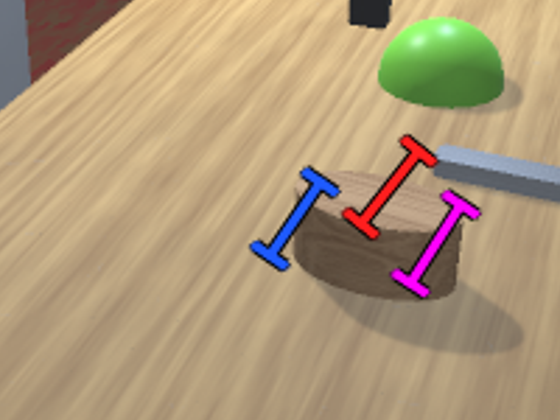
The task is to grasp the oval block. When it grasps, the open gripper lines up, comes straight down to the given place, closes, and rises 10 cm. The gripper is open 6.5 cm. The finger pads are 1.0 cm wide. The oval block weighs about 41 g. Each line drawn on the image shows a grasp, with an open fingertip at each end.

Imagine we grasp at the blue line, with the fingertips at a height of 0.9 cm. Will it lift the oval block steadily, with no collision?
No
